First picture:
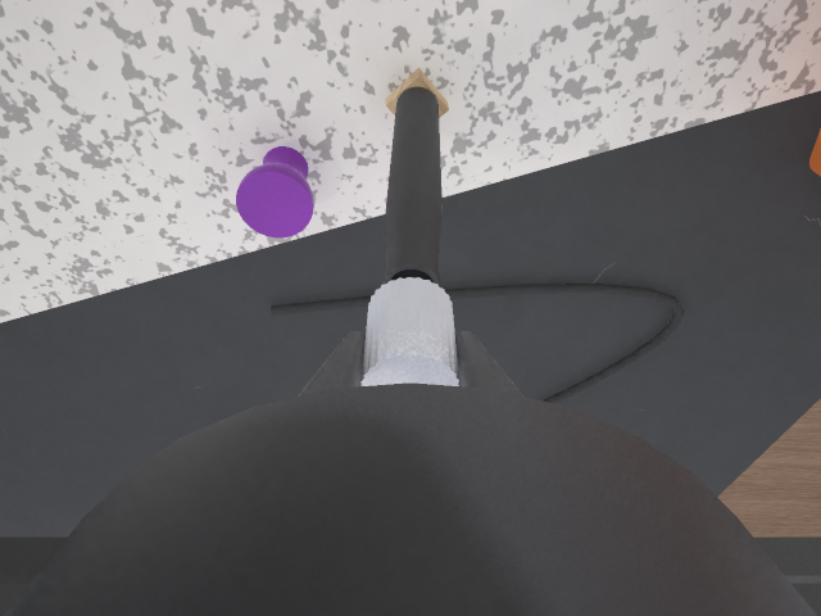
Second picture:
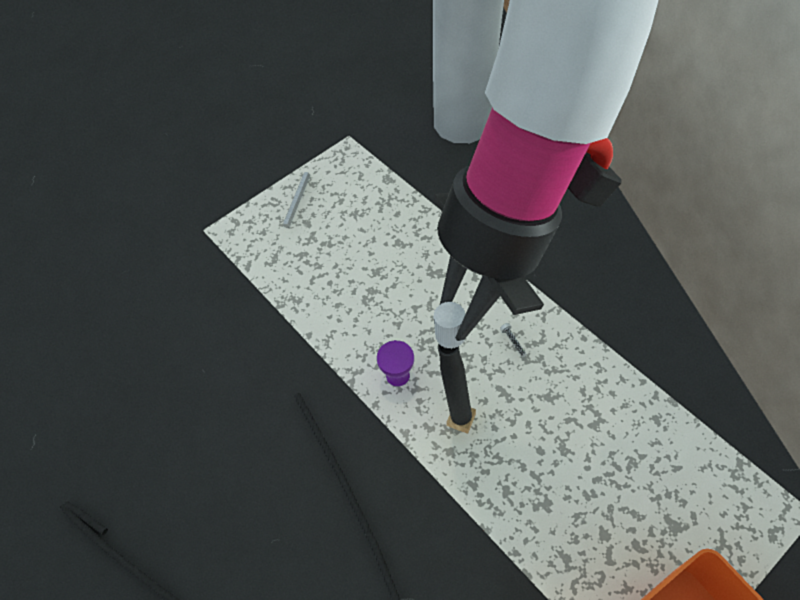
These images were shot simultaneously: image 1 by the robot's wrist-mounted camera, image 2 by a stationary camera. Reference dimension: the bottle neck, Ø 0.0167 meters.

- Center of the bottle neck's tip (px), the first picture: (411, 286)
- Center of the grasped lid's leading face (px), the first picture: (410, 310)
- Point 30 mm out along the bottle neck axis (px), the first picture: (409, 364)
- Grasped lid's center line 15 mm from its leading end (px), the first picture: (410, 349)
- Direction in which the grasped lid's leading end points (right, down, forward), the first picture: [0.00, -0.66, 0.75]
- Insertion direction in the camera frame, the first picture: [0.02, -0.71, 0.71]
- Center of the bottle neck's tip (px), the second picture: (448, 346)
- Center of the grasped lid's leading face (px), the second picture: (450, 335)
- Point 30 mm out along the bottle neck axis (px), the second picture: (444, 325)
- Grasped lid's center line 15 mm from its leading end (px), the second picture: (450, 324)
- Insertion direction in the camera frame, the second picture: [0.15, 0.57, 0.81]
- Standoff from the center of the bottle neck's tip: 13.6 mm
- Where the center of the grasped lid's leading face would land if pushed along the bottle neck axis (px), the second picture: (452, 344)
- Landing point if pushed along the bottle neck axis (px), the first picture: (411, 277)

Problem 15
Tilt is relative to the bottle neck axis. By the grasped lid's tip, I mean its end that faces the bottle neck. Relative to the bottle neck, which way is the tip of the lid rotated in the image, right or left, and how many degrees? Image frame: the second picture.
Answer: Left, 4 degrees

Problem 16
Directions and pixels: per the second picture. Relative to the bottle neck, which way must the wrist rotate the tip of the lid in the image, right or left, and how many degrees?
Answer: Right, 4 degrees

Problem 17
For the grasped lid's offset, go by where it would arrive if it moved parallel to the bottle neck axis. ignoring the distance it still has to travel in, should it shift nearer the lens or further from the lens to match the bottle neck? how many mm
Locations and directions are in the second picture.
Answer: nearer the lens, 1.2 mm

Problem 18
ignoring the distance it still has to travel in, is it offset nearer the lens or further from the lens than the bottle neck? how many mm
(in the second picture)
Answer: further from the lens, 1.2 mm

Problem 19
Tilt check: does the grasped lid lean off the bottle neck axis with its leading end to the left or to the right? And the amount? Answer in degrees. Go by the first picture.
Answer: Left, 1 degree
